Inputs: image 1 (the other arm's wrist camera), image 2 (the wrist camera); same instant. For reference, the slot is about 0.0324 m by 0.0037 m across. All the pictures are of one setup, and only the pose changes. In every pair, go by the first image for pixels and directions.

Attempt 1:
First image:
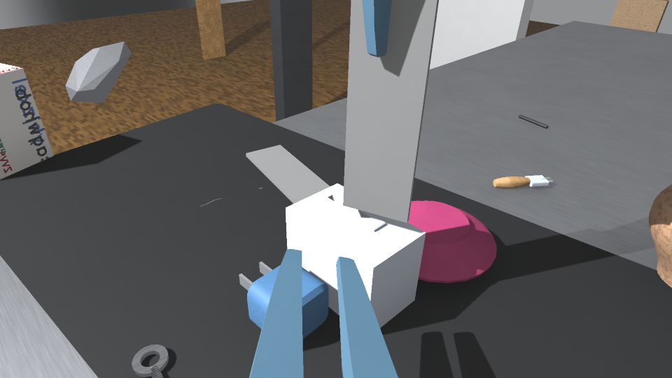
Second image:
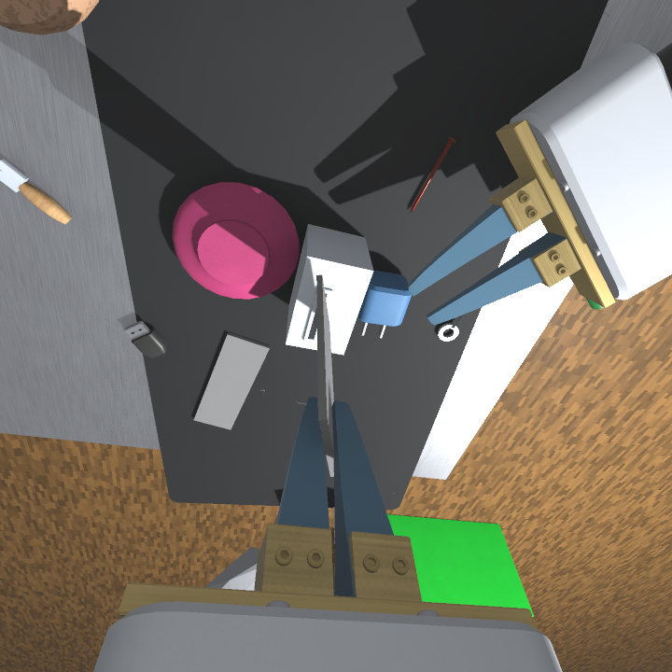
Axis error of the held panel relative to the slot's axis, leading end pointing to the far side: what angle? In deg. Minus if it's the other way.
0.0

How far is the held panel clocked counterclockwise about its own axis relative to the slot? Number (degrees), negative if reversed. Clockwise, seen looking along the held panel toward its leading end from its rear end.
21.4

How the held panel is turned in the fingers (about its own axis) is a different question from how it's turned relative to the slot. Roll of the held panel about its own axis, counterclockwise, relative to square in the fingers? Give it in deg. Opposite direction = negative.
21.4

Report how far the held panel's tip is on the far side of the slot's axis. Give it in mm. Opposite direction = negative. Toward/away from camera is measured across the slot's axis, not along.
-9.6

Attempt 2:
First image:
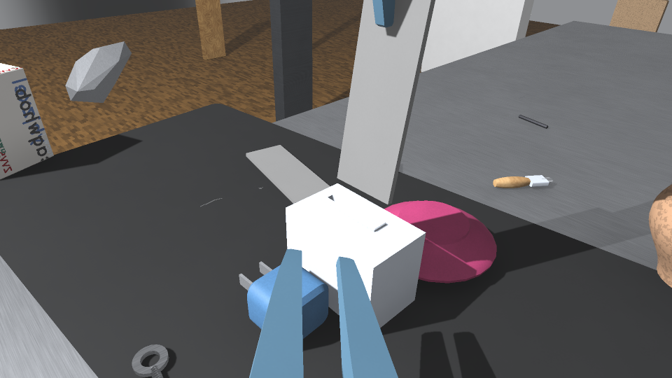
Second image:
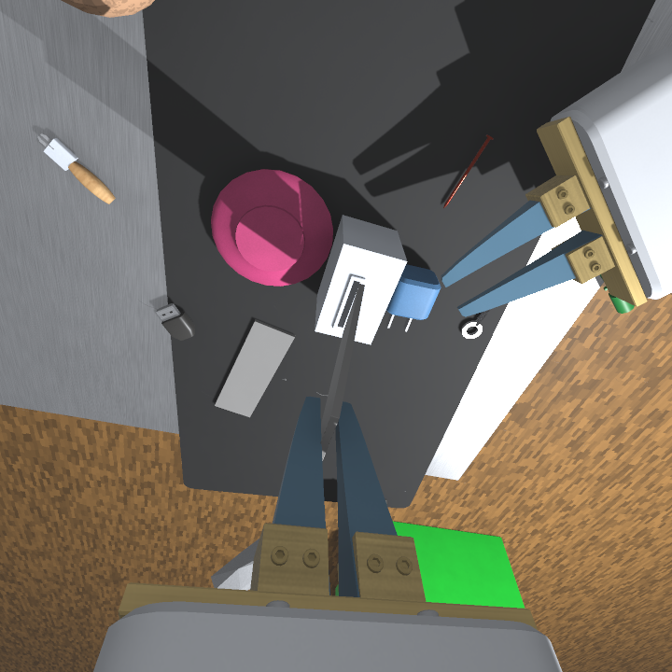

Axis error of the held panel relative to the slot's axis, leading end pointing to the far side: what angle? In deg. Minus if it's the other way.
-6.5

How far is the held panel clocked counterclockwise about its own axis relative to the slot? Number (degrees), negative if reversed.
1.7

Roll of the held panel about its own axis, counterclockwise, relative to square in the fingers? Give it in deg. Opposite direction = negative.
0.0

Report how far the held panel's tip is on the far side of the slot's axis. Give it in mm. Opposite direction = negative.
-4.9
